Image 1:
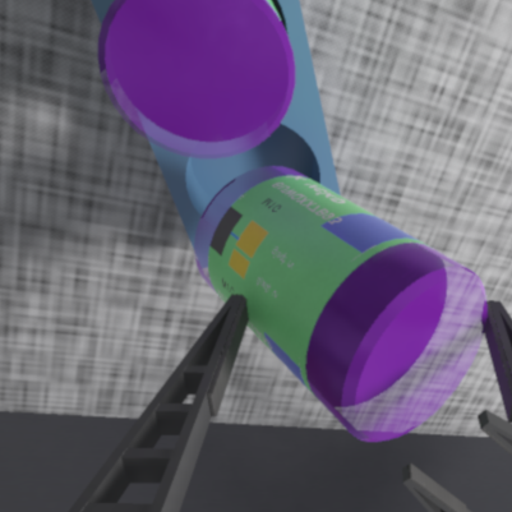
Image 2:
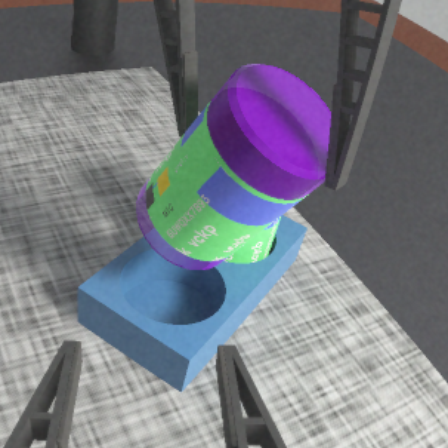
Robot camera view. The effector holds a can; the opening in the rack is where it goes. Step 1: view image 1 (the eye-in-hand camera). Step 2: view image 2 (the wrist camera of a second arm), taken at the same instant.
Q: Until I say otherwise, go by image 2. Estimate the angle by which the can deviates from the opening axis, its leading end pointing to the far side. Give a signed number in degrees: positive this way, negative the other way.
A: 17

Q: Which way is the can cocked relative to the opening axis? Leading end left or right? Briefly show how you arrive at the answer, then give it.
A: Leading end at (184, 221)
50 mm back along its center line: (246, 159)
If it were straight, that would be at (203, 120)
The difference has a component of 48.8 px right
At about 2.67 px/mm, that's 48.8 / 2.67 = 18.3 mm
Its rear end leans asin(18.3 / 50) = 21° that way, so its leading end points left
Answer: left

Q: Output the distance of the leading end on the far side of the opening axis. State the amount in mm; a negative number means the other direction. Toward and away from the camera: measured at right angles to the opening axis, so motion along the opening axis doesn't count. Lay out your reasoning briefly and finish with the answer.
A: Image 2: leading end at (184, 221), opening at (173, 283)
Image 1: leading end at (260, 232), opening at (255, 181)
Let g be the gap along the axis, d the offset away from image 2's camera, and s the offset to the right in image 2
s ≈ -0.2 mm
In image 2 it looks 27.5 mm out along the axis: 0.71 g + 0.7 d = 27.5
In image 1 it looks 17.0 mm out along the axis: 0.41 g - 0.71 d - 0.58 s = 17.0
Solving: g = 39.6 mm, d = -0.9 mm
Answer: -0.9
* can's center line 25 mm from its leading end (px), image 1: (302, 264)
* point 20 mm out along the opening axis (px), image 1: (257, 204)
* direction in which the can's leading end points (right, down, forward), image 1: [-0.65, -0.39, 0.65]
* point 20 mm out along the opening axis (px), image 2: (179, 253)
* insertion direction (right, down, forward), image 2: [-0.12, 0.71, 0.69]
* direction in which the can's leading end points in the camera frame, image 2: [-0.42, 0.37, 0.82]
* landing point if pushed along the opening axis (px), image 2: (172, 285)
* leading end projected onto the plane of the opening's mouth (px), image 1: (257, 184)
